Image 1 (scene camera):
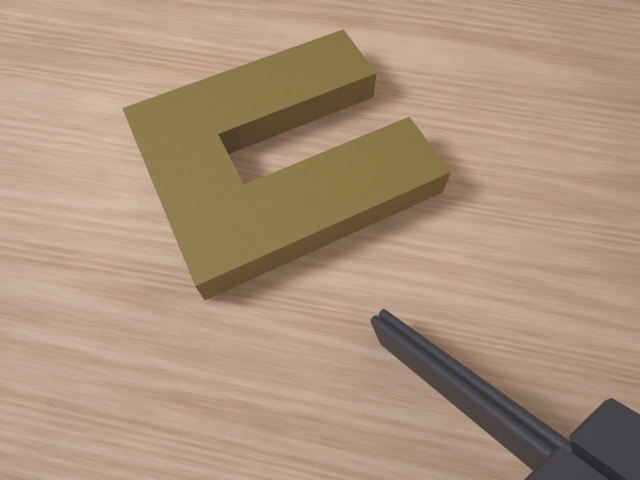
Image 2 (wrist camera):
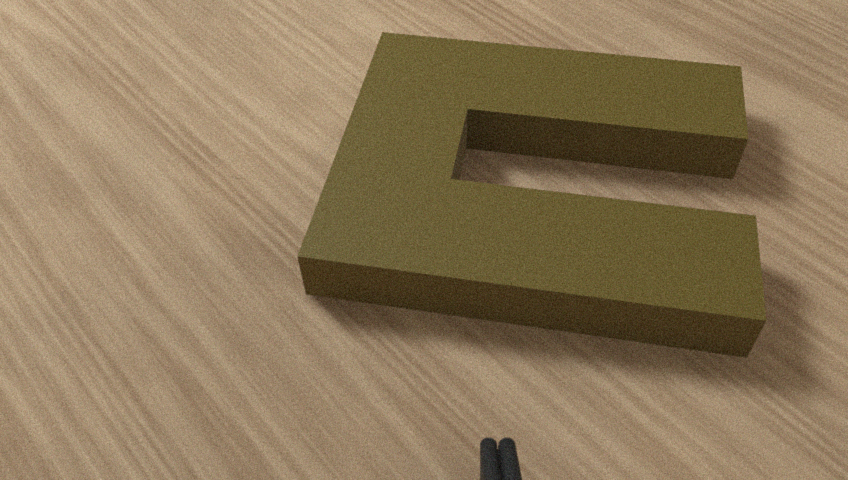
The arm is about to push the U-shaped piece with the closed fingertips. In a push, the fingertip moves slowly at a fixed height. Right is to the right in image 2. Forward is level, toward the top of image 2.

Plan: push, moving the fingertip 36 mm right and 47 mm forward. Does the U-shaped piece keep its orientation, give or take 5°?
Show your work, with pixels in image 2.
The push goes from [497, 468] to [644, 272].
In image 2, it goes mostly up.
The center of mass is at [523, 170].
The push's line passes right of the center of mass.
Pushing up, right of the center of mass, turns it counterclockwise.
Answer: No.

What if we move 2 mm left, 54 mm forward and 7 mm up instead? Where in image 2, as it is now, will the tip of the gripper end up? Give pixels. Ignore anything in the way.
[477, 232]
